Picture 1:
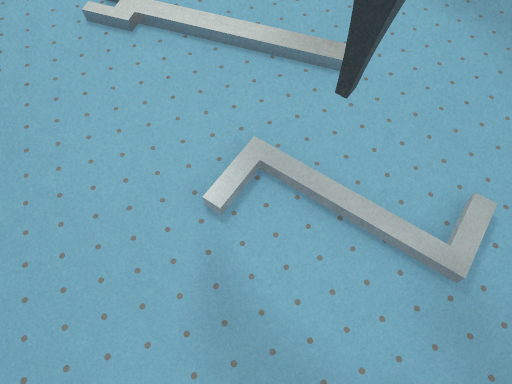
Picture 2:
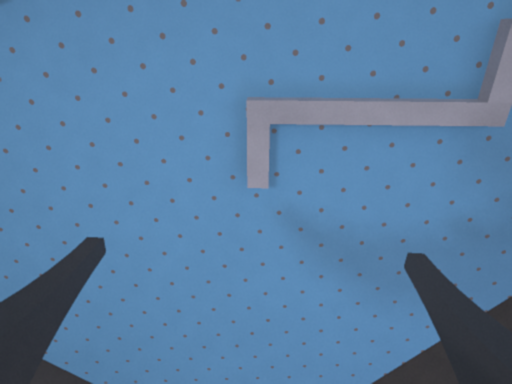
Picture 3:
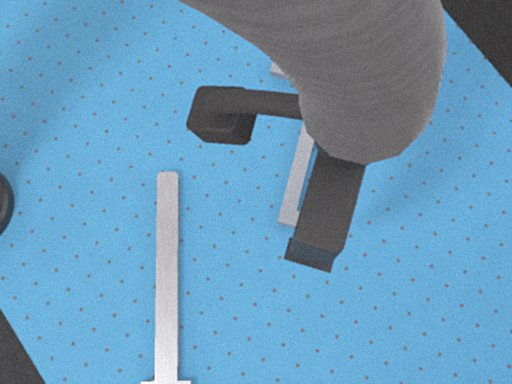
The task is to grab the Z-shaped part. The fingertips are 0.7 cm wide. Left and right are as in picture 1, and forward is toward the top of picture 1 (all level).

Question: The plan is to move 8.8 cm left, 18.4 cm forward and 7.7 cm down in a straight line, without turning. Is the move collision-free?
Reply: Yes
